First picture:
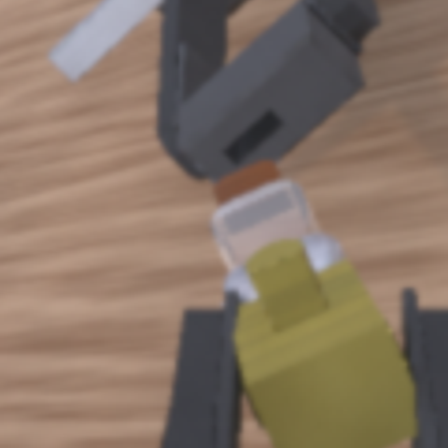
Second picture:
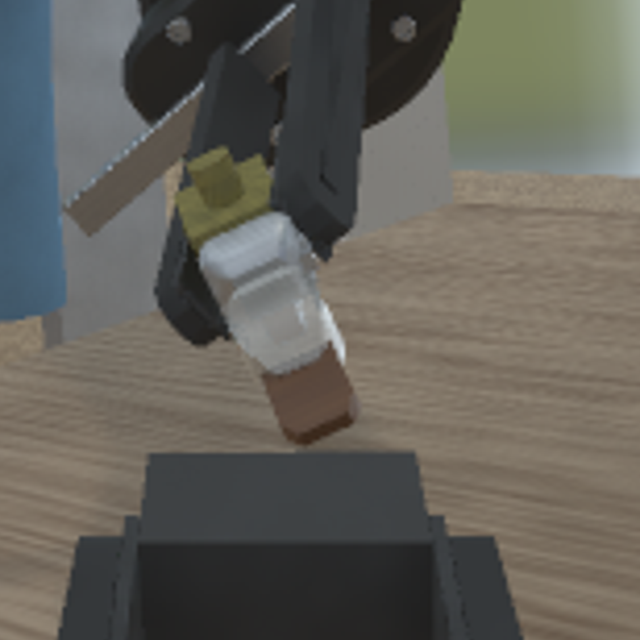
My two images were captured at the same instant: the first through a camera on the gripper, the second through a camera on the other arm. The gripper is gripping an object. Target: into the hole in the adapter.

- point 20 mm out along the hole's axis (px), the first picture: (257, 203)

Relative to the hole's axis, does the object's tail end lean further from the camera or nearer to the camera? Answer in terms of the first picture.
nearer

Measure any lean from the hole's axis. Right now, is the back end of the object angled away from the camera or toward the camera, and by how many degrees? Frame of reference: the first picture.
Toward the camera, 7 degrees
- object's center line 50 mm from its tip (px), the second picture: (246, 242)
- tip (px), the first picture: (243, 175)
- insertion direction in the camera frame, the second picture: [-0.09, 0.27, -0.96]
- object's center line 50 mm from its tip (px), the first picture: (312, 342)
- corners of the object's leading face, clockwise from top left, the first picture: (221, 178), (260, 161), (265, 171), (225, 189)
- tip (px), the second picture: (326, 429)

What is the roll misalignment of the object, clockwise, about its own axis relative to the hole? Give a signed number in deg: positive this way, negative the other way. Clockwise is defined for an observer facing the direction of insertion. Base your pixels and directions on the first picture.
21

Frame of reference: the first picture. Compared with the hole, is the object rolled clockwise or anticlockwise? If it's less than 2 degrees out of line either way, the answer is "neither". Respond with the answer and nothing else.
clockwise
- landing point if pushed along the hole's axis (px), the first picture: (241, 138)
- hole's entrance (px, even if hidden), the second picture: (318, 500)
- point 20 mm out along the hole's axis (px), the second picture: (311, 399)
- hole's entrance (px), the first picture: (253, 137)
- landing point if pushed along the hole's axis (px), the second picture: (331, 490)

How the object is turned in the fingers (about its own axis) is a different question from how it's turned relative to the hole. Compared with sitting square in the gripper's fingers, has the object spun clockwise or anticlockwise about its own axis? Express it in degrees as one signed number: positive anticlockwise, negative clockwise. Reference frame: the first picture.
21

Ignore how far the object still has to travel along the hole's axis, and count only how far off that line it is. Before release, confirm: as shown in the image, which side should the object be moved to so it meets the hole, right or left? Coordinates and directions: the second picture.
Left
